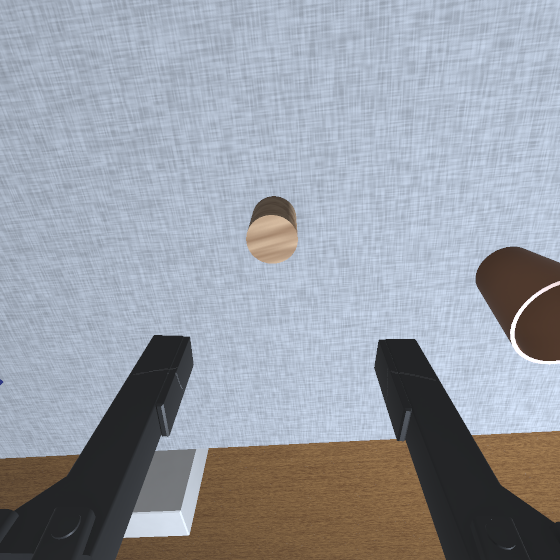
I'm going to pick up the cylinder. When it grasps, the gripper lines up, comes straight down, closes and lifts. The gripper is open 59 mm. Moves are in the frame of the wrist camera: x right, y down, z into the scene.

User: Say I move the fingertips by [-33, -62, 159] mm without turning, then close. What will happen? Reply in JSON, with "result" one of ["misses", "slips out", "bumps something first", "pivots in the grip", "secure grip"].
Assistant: {"result": "bumps something first"}

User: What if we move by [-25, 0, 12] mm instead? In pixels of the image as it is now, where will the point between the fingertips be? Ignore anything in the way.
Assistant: [212, 345]

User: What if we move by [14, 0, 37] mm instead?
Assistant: [315, 334]

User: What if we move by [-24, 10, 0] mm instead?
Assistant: [208, 383]

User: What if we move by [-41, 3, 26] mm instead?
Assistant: [178, 345]
